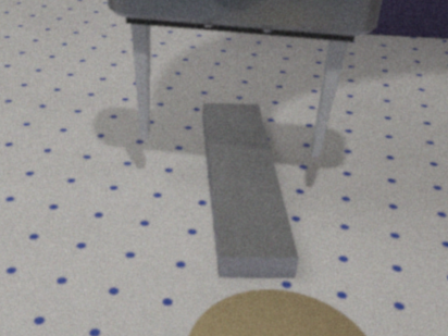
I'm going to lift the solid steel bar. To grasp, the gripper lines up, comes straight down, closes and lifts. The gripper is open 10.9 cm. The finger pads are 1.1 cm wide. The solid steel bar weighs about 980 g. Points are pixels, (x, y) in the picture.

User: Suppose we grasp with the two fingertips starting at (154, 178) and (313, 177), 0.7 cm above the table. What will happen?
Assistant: It's held firmly, and lifts cleanly.
